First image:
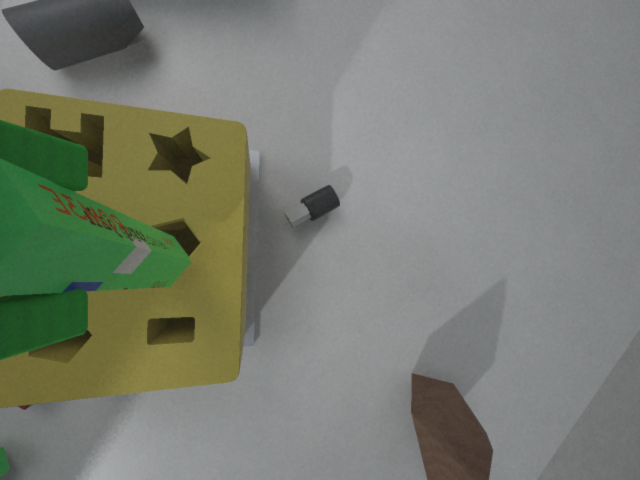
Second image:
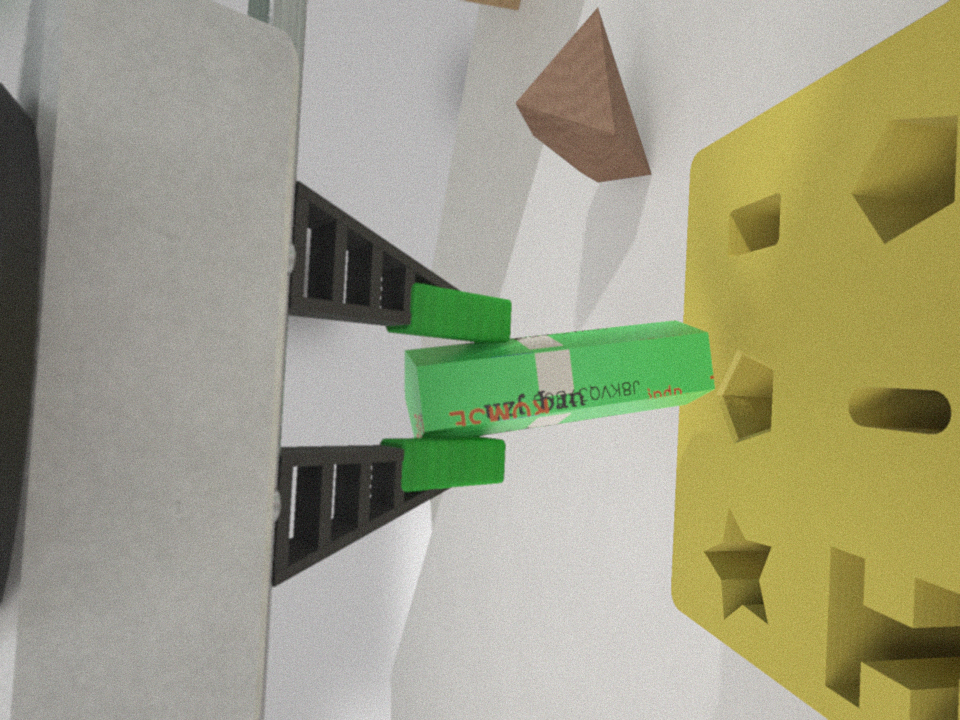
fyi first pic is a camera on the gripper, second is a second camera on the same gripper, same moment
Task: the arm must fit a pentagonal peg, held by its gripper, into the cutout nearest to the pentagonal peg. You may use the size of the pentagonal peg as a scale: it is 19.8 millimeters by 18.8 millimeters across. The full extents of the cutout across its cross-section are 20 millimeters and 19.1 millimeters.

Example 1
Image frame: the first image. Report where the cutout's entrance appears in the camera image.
[174, 242]

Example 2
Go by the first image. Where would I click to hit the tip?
[163, 261]

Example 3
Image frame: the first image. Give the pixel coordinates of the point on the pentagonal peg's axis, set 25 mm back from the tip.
[124, 254]

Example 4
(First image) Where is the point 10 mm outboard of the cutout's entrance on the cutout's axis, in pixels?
[165, 242]

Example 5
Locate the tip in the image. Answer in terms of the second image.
[688, 361]

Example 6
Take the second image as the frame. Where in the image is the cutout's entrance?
[745, 397]

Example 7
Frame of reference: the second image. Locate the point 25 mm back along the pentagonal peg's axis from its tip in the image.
[588, 375]

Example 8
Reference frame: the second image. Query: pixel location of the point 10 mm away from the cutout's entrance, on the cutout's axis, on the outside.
[706, 395]

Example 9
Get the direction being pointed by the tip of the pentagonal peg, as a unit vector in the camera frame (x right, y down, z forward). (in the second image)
[0.96, -0.11, 0.27]

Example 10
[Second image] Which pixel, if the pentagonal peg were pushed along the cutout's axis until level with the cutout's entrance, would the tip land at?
[744, 365]

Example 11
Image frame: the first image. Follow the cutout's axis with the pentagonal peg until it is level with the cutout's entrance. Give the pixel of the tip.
[175, 258]

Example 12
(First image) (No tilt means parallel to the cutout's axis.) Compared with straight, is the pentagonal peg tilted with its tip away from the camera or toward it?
It's tilted with its tip toward the camera.

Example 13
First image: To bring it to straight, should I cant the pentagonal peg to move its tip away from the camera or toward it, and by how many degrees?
Tip away from the camera, 2°

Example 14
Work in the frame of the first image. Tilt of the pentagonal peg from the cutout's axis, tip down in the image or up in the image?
down

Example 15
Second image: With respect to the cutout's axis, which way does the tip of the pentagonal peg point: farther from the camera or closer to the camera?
farther

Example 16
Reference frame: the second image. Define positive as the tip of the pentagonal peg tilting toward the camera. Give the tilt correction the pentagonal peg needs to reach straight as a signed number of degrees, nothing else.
4
